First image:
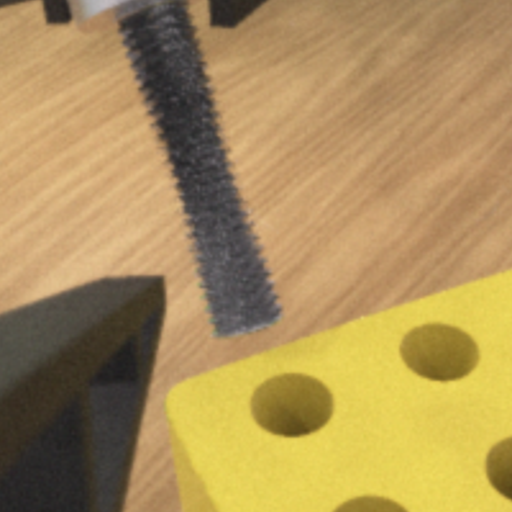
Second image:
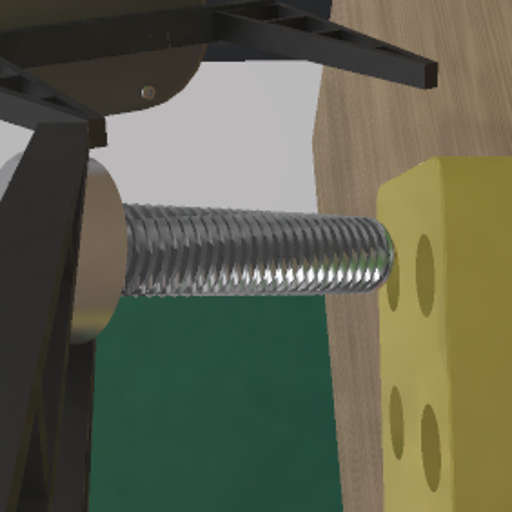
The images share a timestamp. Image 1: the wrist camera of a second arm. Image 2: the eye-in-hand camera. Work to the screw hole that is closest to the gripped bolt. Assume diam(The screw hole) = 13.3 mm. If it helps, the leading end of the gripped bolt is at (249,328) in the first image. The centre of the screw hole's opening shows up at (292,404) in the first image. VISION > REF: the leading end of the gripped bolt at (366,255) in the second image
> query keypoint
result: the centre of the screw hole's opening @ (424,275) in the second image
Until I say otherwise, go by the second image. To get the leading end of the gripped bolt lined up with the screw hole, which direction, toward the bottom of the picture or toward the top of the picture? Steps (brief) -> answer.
Tip at (366,255), screw hole at (424,275)
Gap along the axis ≈ 10.6 mm
Pushed straight in, it lands at (436,255)
Its miss has a component of 20.4 px toward the top of the picture
Scale that way ≈ 6.44 px/mm
Offset = 20.4 / 6.44 = 3.2 mm
=> Down

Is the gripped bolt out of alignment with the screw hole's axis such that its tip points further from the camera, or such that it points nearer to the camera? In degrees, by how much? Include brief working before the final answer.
If it were straight, the gripped bolt would be seen about 81° from end-on
It's seen about 42° from end-on
Its tail end leans 81 - 42 = 39° nearer to the camera, so its tip points further from the camera
=> 39 degrees further

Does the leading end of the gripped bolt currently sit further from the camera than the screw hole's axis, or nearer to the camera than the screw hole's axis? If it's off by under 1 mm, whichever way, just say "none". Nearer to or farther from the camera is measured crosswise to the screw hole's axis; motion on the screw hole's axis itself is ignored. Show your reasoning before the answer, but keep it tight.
The second image: tip at (366,255), screw hole at (424,275)
The first image: tip at (249,328), screw hole at (292,404)
Let g be the gap along the axis, d the offset away from the second image's camera, and s the offset downward in the second image
s ≈ -3.2 mm
In the second image it looks 8.5 mm out along the axis: 0.98 g + 0.22 d = 8.5
In the first image it looks 11.8 mm out along the axis: 0.66 g - 0.69 d + 0.3 s = 11.8
Solving: g = 10.6 mm, d = -8.4 mm
=> Nearer

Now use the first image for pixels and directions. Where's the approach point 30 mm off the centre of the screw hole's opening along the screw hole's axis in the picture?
(288,259)

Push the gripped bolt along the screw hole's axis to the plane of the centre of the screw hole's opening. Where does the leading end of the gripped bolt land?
(252,375)

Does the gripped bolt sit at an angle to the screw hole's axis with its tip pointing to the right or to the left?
Right

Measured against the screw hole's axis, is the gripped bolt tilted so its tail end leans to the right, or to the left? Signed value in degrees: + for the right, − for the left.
-14
